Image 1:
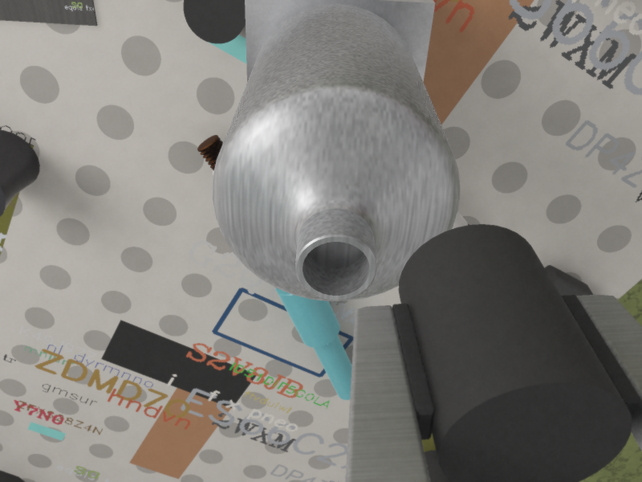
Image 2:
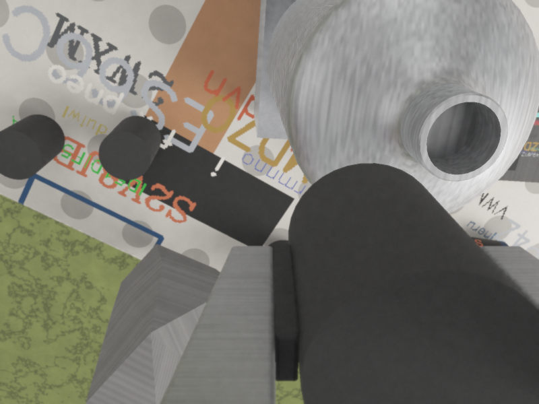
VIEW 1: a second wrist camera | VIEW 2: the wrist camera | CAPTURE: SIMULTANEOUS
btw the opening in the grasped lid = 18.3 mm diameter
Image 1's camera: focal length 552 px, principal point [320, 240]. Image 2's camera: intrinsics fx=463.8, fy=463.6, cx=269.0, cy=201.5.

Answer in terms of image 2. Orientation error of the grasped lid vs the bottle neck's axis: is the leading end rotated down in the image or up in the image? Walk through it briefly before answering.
Leading end at [362, 234]
30 mm back along its center line: [421, 370]
If it were straight, that would be at [438, 377]
The difference has a component of 8.2 px up in the image
At about 8.15 px/mm, that's 8.2 / 8.15 = 1.0 mm
Its back end leans asin(1.0 / 30) = 2° that way, so its leading end points down in the image
=> Down
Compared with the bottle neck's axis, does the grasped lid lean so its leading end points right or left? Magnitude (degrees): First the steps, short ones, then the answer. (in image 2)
Leading end at [362, 234]
30 mm back along its center line: [421, 370]
If it were straight, that would be at [438, 377]
The difference has a component of 18.2 px left
At about 10.23 px/mm, that's 18.2 / 10.23 = 1.8 mm
Its back end leans asin(1.8 / 30) = 3° that way, so its leading end points right
=> 3° right
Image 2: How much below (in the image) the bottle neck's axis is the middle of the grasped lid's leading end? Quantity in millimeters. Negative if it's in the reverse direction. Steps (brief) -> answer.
Leading end at [362, 234], bottle neck at [463, 139]
Gap along the axis ≈ 16.9 mm
Pushed straight on, it lands at [340, 192]
Its miss has a component of 51.3 px down in the image
Scale that way ≈ 5.13 px/mm
Offset = 51.3 / 5.13 = 10.0 mm
=> +10.0
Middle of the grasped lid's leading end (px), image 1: [467, 280]
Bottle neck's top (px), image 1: [336, 269]
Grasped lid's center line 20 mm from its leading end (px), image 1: [504, 373]
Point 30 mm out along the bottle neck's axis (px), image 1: [337, 382]
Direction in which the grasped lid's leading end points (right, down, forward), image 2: [0.00, -0.37, 0.93]
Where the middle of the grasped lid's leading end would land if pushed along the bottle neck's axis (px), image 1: [449, 226]
